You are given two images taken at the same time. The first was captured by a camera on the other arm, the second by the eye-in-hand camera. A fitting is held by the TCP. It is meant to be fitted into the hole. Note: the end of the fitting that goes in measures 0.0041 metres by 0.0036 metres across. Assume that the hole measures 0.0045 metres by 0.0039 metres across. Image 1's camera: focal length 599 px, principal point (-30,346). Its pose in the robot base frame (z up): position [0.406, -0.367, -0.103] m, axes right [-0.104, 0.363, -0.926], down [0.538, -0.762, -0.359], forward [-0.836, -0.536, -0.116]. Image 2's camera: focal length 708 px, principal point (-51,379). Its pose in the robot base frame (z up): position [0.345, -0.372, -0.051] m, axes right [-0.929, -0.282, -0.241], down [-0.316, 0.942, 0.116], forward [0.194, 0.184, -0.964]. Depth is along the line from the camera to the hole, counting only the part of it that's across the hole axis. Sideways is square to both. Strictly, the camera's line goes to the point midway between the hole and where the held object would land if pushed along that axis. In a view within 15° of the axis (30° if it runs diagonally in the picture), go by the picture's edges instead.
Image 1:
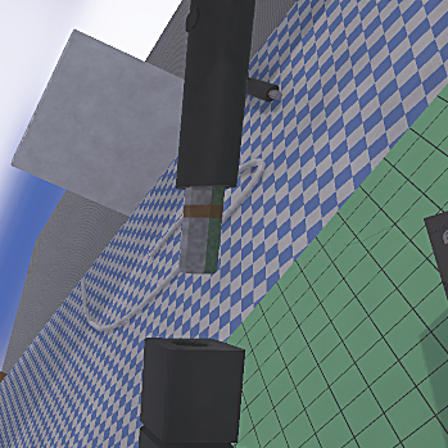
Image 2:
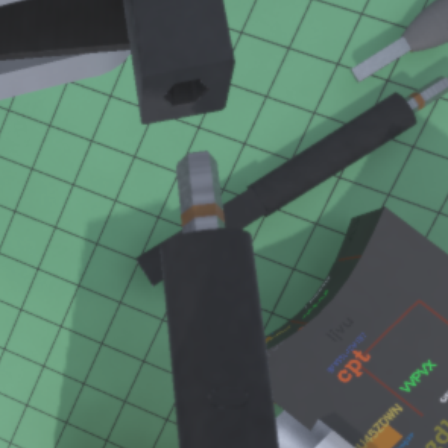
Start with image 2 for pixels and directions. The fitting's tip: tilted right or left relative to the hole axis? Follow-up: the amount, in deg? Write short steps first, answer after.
Tip at (195,159)
20 mm back along its center line: (216,342)
If it were straight, that would be at (226,341)
The difference has a component of 9.9 px left
At about 11.11 px/mm, that's 9.9 / 11.11 = 0.9 mm
Its back end leans asin(0.9 / 20) = 3° that way, so its tip points right
Answer: right, 3°
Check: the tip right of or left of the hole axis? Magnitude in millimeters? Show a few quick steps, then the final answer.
Tip at (195,159), hole at (185,94)
Gap along the axis ≈ 8.0 mm
Pushed straight in, it lands at (184,94)
Its miss has a component of 0.6 px left
Scale that way ≈ 10.1 px/mm
Offset = 0.6 / 10.1 = 0.1 mm
Answer: left, 0.1 mm
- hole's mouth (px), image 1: (192,343)
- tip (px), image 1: (197,273)
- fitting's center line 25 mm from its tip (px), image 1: (219,32)
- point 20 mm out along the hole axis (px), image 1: (204,163)
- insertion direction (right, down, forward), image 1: [-0.01, 0.99, 0.15]
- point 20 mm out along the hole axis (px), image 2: (214,265)
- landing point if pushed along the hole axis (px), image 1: (192,343)
